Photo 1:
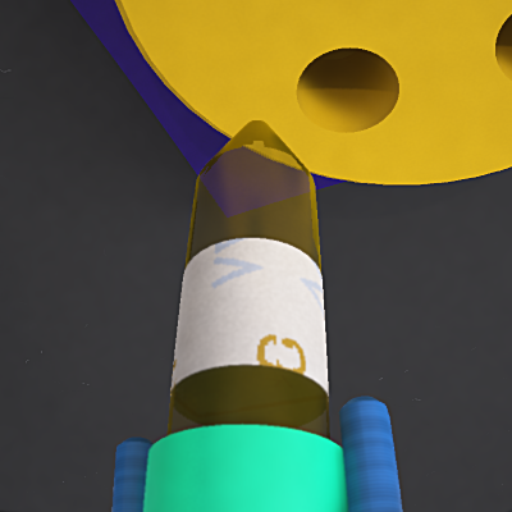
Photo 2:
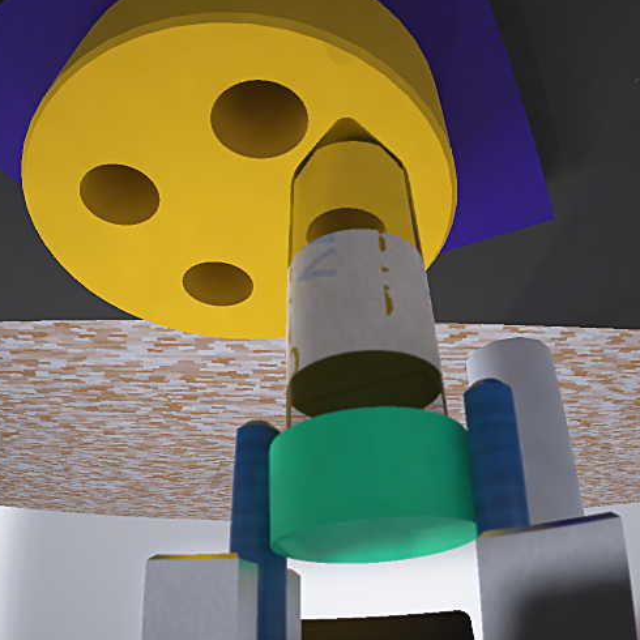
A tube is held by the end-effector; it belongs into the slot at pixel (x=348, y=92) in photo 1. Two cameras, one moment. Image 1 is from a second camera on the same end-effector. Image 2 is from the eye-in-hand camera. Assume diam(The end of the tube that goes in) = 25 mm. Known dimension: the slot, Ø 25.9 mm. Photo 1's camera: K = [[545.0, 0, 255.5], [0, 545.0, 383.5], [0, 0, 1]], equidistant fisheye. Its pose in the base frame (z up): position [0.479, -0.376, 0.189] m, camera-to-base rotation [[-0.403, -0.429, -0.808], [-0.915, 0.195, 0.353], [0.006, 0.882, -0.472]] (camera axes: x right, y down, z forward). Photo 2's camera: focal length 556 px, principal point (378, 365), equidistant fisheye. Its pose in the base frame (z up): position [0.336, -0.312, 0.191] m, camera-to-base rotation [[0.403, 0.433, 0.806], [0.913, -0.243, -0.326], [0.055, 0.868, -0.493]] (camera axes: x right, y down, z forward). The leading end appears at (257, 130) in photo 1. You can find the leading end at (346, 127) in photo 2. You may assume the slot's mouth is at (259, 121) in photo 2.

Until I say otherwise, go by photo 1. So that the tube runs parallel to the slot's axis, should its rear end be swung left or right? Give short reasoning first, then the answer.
Leading end at (257, 130)
50 mm back along its center line: (252, 298)
If it were straight, that would be at (259, 296)
The difference has a component of 7.5 px left
At about 5.63 px/mm, that's 7.5 / 5.63 = 1.3 mm
Its rear end leans asin(1.3 / 50) = 1° that way, so its leading end points right
Answer: Right
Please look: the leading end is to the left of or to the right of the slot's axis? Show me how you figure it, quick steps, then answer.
Leading end at (257, 130), slot at (348, 92)
Gap along the axis ≈ 11.9 mm
Pushed straight in, it lands at (256, 104)
Its miss has a component of 92.7 px left
Scale that way ≈ 4.02 px/mm
Offset = 92.7 / 4.02 = 23.1 mm
Answer: Left
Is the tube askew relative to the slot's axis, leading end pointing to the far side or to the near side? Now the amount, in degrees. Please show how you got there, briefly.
If it were straight, the tube would be seen about 35° from end-on
It's seen about 36° from end-on
Its rear end leans 36 - 35 = 1° to the far side, so its leading end points to the near side
Answer: Near side, 1°
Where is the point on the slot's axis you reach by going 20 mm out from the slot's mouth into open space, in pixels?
(359, 137)
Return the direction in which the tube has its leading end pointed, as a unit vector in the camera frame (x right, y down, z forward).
[0.02, -0.89, 0.46]
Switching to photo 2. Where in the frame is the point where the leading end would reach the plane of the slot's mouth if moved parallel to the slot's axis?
(345, 101)
